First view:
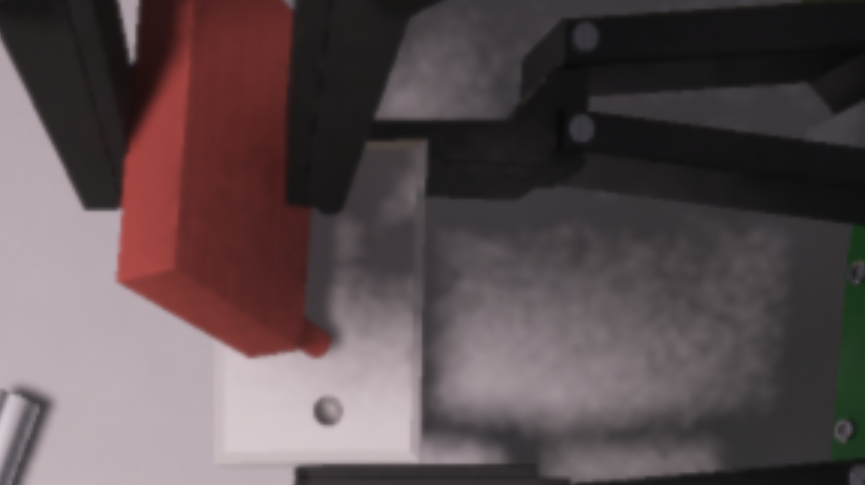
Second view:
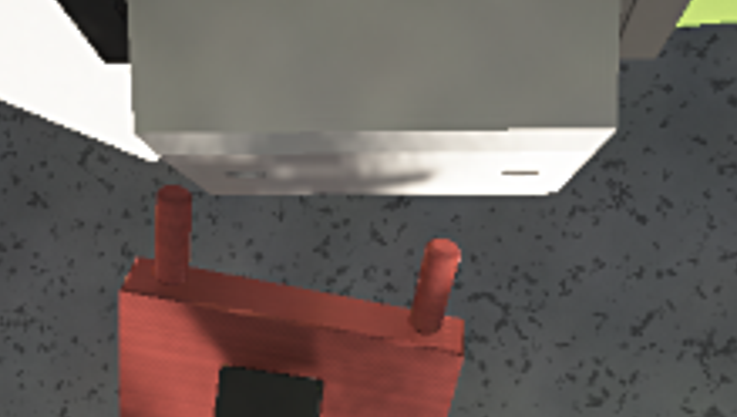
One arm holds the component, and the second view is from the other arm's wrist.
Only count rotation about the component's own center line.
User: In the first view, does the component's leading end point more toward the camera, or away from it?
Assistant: Away
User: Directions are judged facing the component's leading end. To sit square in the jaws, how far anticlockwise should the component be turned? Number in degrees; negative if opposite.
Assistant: -5
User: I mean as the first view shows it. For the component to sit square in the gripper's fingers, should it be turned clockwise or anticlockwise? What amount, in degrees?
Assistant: Anticlockwise, 5°
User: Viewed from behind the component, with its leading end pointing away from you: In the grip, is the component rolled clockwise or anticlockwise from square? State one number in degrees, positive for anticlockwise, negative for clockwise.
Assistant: -5
